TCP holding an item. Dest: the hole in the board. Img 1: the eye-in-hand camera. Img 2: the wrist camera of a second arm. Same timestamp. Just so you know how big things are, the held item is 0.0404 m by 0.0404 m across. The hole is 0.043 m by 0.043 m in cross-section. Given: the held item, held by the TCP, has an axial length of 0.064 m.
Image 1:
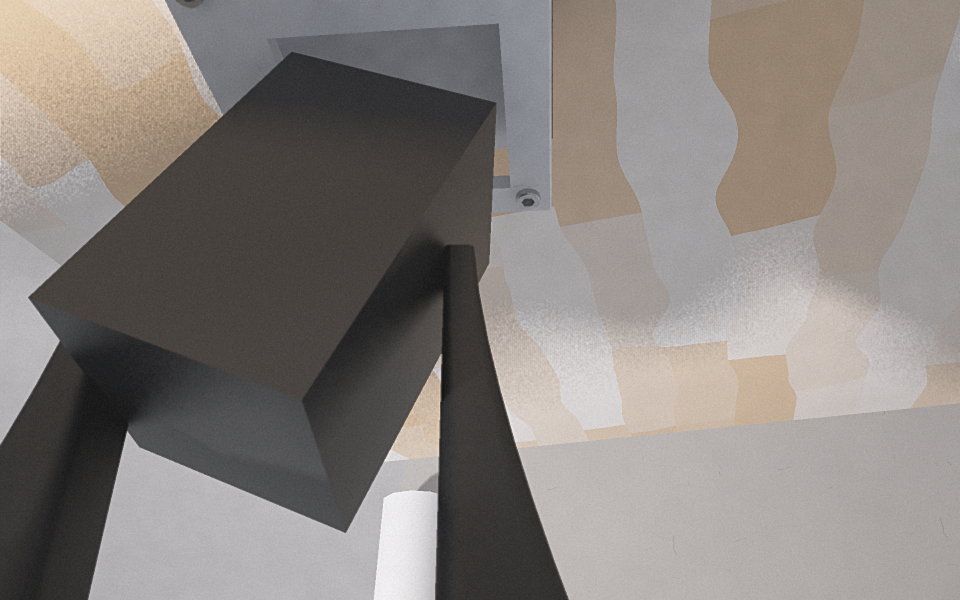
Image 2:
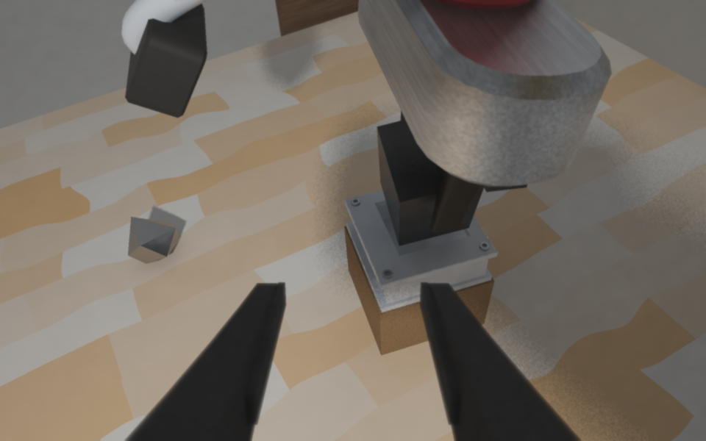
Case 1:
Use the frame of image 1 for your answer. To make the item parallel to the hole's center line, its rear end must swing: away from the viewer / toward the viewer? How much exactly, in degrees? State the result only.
3° away
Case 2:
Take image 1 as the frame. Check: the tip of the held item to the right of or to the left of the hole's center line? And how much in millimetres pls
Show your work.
Leading end at [398, 165], hole at [402, 121]
Gap along the axis ≈ 11.7 mm
Pushed straight in, it lands at [402, 125]
Its miss has a component of 1.2 px to the right
Scale that way ≈ 4.84 px/mm
Offset = 1.2 / 4.84 = 0.2 mm
Answer: 0.2 mm right
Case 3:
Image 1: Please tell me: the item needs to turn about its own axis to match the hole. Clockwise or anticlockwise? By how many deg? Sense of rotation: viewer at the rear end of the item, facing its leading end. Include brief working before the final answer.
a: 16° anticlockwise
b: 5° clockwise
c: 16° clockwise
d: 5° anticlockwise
Across its leading end, its midline runs from [309, 141] to [492, 192]
Matched to the hole, that would run from [311, 147] to [492, 185]
So it's rolled about 5° clockwise
Answer: d
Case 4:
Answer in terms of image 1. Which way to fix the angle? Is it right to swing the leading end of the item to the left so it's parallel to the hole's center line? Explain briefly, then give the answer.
Leading end at [398, 165]
50 mm back along its center line: [258, 355]
If it were straight, that would be at [372, 392]
The difference has a component of 117.8 px to the left
At about 6.45 px/mm, that's 117.8 / 6.45 = 18.3 mm
Its rear end leans asin(18.3 / 50) = 21° that way, so its leading end points to the right
Answer: Yes
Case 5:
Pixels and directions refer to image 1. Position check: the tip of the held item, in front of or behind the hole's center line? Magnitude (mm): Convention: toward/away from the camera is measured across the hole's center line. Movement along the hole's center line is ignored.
1.0 mm behind
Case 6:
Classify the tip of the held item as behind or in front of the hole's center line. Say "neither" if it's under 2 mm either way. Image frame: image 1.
neither
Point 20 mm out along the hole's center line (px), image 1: [393, 193]
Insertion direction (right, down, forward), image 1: [0.02, -0.83, 0.56]
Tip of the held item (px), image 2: [423, 204]
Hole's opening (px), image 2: [421, 218]
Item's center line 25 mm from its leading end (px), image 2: [425, 187]
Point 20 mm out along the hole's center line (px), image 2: [422, 194]
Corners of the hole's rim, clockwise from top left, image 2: [374, 203], [440, 185], [470, 235], [399, 255]
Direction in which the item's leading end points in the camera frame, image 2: [0.07, 0.35, 0.93]
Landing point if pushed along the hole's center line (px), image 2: [422, 218]
